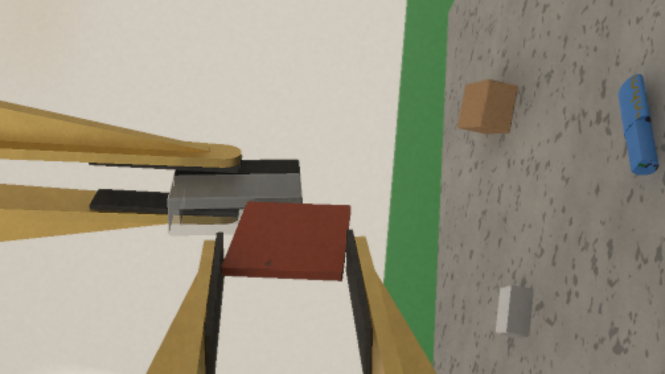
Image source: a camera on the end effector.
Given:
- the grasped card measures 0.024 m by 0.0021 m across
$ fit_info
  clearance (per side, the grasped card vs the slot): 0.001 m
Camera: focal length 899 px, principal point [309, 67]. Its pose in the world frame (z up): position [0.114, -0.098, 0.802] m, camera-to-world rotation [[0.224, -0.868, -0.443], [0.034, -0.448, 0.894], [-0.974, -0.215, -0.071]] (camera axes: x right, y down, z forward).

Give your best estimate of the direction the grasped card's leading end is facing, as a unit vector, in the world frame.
[-0.18, 0.98, -0.11]

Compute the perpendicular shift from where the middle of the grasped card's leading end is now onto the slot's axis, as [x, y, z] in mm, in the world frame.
[-7.0, -1.9, 13.6]

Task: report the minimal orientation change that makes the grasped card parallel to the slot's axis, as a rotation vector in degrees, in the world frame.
[8, 2, 1]

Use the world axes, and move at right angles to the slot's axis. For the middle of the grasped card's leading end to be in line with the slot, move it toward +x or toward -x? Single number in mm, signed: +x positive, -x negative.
-7.0

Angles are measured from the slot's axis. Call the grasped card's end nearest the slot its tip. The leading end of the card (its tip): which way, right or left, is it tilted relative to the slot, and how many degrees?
Right, 8°

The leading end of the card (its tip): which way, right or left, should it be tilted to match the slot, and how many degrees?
Left, 8°

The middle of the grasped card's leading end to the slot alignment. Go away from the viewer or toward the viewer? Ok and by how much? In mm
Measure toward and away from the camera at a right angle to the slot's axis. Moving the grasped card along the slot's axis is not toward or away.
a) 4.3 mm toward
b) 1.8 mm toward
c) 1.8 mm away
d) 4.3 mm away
d

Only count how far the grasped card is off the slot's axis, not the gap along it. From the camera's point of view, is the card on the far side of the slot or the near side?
The near side

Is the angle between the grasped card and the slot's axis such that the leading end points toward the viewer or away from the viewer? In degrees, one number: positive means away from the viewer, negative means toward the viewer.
1

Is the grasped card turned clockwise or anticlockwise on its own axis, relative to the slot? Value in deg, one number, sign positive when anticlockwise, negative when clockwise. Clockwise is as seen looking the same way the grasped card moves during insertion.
0
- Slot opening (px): [235, 216]
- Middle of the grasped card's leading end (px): [298, 207]
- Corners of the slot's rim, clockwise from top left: [179, 209], [290, 207], [290, 223], [180, 225]
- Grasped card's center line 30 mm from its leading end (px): [282, 269]
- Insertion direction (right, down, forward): [-0.04, -0.28, 0.96]
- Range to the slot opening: 21.5 cm
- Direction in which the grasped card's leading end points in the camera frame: [0.10, -0.26, 0.96]
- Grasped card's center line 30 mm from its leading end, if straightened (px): [303, 271]
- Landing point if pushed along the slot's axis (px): [298, 199]
